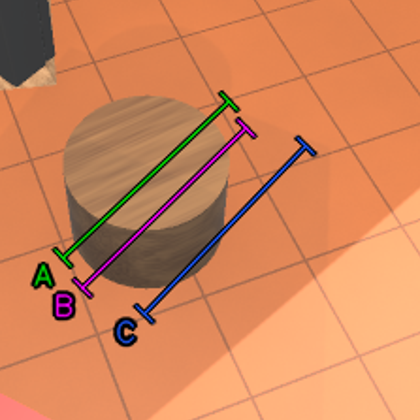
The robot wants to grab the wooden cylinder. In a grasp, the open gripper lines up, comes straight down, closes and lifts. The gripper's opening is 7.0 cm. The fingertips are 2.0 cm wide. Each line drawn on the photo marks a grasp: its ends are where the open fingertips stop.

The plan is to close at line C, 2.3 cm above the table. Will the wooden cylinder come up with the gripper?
No
